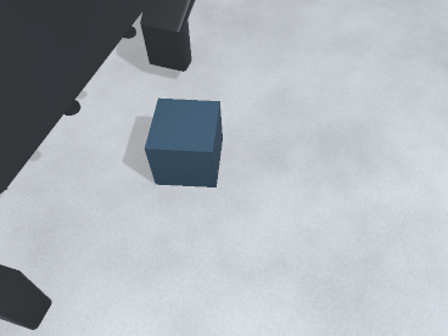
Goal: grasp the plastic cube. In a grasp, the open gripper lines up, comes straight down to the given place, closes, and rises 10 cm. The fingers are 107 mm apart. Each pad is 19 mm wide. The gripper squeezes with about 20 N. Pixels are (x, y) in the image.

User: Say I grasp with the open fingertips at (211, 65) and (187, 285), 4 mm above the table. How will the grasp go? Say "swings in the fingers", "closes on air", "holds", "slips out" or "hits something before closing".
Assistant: holds
